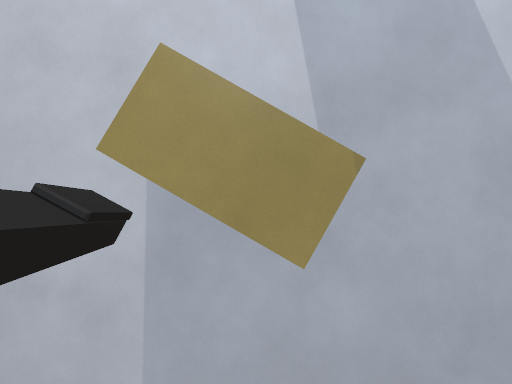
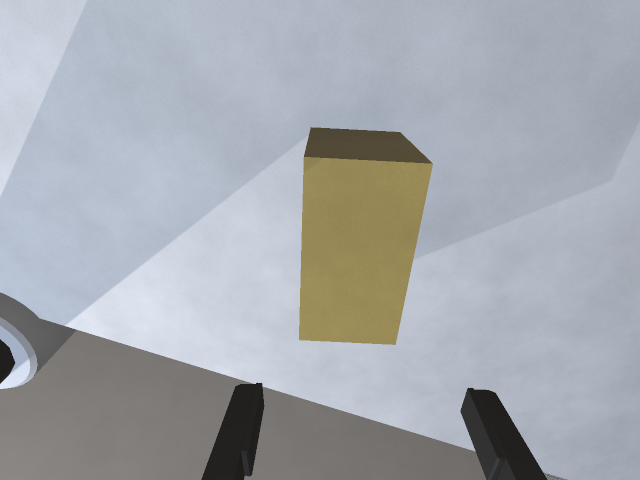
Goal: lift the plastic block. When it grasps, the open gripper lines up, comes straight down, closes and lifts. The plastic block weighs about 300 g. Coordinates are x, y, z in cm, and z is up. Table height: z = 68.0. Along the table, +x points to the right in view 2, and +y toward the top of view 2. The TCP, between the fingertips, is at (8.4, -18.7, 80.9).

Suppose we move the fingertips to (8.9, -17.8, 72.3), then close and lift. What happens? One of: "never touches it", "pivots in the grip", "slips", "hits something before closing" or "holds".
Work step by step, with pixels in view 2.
Open fingertips: (297, 239) and (415, 242)
Their height above the table: 4.3 cm
Way in: clear.
The fingers overlap it by 2.5 cm from their tips.
Width at the pads: 5.0 cm
Once gripped, the pads press on it head-on.
Weight: about 300 g
Center of mass: (351, 231), 0.2 cm horizontally from the middle of where it's gripped
The pads can hold that.
Answer: holds

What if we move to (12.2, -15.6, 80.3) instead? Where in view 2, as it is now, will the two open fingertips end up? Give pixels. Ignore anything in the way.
(389, 304) and (607, 308)

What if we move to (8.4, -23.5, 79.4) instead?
(278, 440) and (427, 444)

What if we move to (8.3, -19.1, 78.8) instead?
(270, 351) and (437, 355)

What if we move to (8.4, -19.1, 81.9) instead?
(259, 432) and (472, 437)

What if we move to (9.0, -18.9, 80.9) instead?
(280, 399) and (478, 404)

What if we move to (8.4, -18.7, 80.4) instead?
(266, 380) and (457, 385)

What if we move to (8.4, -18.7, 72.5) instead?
(289, 256) and (406, 259)

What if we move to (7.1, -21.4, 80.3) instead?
(236, 428) and (406, 432)
